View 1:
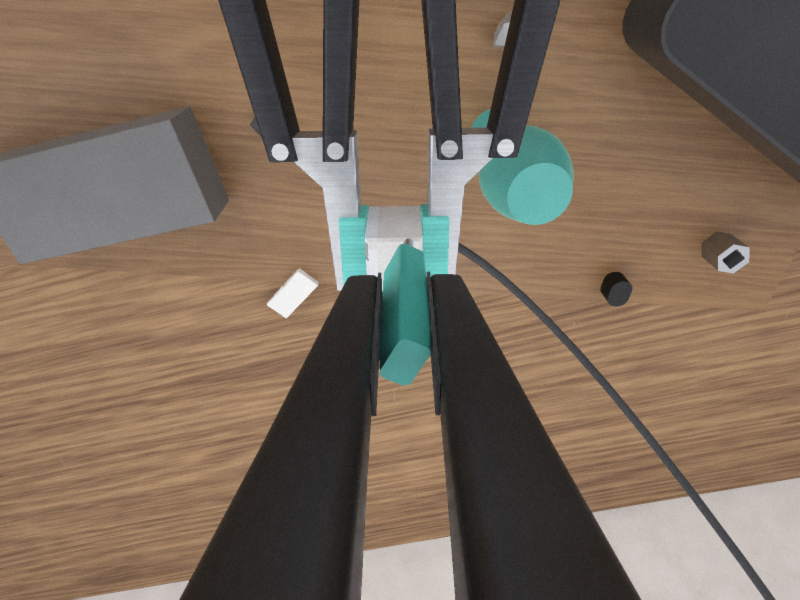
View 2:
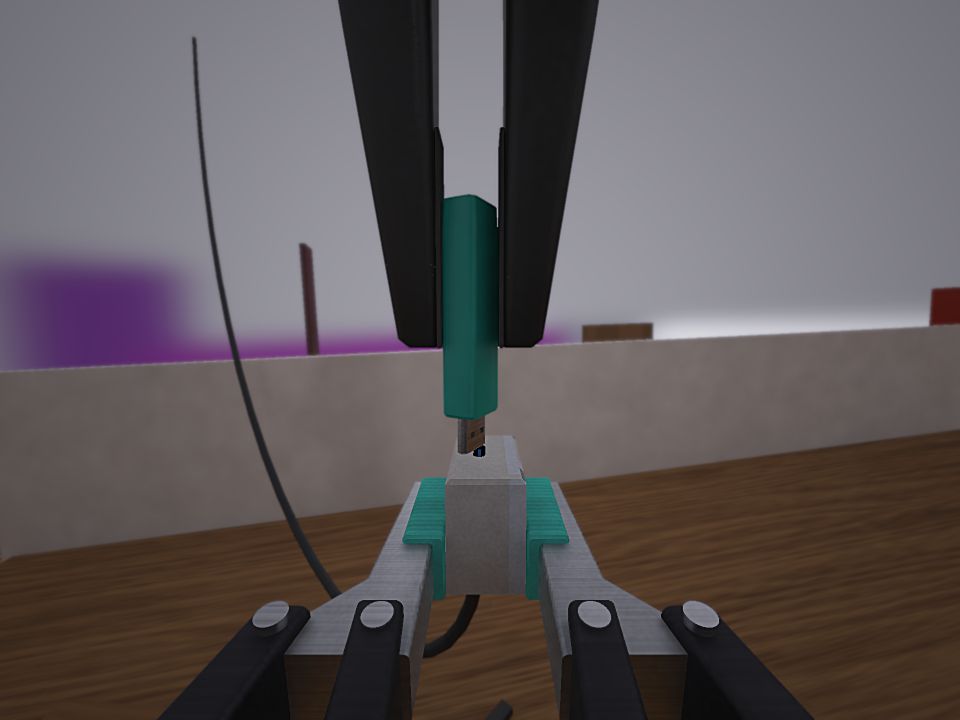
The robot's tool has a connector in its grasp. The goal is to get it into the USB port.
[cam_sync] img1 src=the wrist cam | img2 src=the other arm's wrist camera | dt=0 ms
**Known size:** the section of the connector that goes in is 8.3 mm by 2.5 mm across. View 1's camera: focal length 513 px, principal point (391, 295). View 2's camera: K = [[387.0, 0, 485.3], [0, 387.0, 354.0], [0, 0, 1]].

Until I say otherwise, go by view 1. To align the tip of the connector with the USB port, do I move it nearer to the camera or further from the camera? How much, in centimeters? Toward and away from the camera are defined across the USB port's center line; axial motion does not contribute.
1.7 cm further

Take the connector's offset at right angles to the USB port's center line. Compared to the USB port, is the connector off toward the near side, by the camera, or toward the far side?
Toward the near side, 17 mm.

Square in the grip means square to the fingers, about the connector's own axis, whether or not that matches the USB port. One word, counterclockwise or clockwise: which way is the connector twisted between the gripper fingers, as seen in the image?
clockwise

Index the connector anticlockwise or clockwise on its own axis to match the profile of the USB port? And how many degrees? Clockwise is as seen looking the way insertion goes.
28° anticlockwise

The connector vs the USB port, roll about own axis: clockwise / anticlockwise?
clockwise

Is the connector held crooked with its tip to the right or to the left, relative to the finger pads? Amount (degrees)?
0°
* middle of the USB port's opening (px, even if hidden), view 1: (400, 293)
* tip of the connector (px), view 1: (403, 251)
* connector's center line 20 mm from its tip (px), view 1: (404, 290)
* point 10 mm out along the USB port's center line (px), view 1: (400, 312)
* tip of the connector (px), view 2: (471, 448)
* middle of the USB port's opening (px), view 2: (479, 450)
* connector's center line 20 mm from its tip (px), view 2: (471, 345)
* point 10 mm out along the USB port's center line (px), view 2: (479, 409)
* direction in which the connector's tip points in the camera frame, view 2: [0.00, 1.00, 0.09]
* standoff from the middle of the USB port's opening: 0.6 cm
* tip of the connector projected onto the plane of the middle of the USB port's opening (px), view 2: (471, 479)
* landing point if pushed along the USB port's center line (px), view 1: (403, 240)
